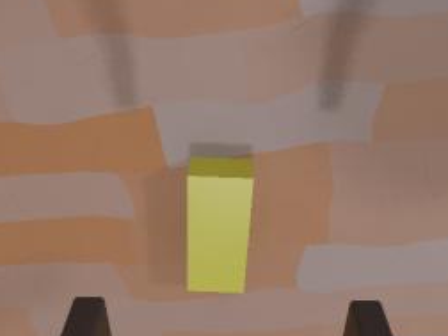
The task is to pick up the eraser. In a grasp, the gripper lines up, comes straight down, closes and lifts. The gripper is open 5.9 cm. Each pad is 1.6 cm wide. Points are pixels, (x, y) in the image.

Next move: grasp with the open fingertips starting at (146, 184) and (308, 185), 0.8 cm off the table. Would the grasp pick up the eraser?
Yes.
